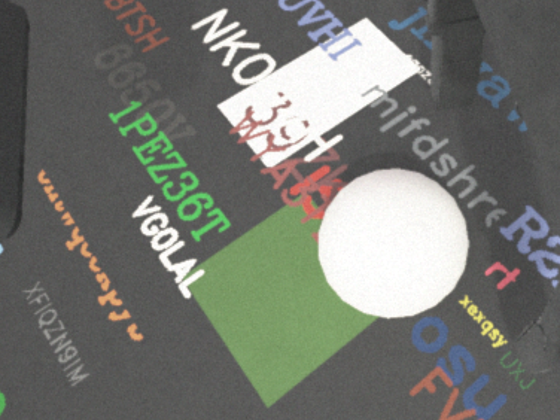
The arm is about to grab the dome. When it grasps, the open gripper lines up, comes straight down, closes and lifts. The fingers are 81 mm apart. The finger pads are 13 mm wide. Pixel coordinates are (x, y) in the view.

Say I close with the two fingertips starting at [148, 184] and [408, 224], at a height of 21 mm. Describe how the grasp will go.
A finger hits the dome on the way in.
